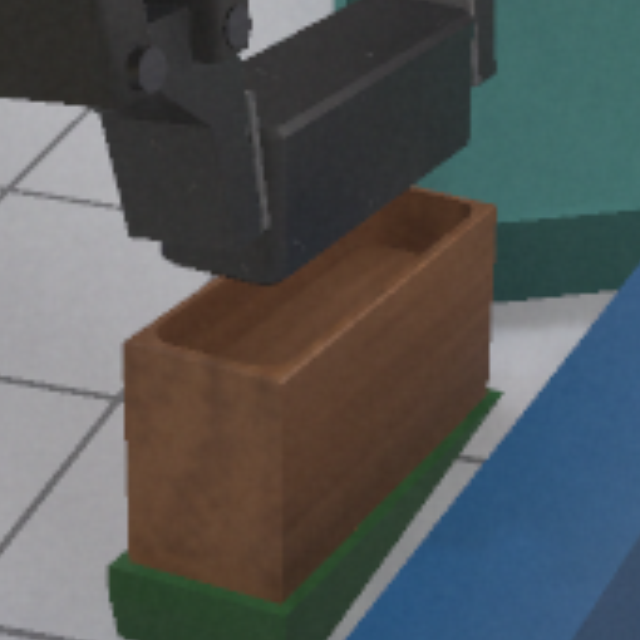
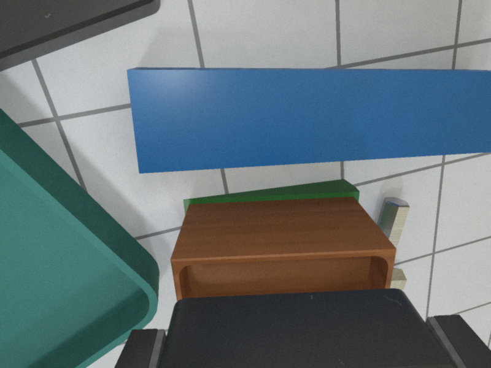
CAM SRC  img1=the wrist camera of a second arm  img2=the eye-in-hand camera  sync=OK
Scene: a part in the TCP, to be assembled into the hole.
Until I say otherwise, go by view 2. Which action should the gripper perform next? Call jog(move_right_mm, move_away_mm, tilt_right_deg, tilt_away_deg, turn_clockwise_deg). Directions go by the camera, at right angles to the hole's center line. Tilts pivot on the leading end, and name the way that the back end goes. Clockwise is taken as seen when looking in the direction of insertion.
jog(0.0, 0.0, 0, 0, 0)
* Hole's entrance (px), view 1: (327, 265)
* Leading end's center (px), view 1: (328, 198)
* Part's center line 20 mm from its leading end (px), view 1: (329, 53)
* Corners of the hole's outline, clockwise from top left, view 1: (141, 337), (367, 179), (482, 205), (277, 372)
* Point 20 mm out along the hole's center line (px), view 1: (328, 125)
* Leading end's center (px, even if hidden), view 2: (289, 318)
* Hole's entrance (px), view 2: (283, 289)
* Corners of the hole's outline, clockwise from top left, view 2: (177, 265), (390, 255), (381, 311), (185, 321)
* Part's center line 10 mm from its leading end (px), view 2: (296, 357)
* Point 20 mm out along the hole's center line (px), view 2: (296, 358)
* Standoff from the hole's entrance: 10 mm
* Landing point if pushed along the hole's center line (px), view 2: (283, 289)
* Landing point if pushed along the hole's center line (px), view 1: (327, 265)

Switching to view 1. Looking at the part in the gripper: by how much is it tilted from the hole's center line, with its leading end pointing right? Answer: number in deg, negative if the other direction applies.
0
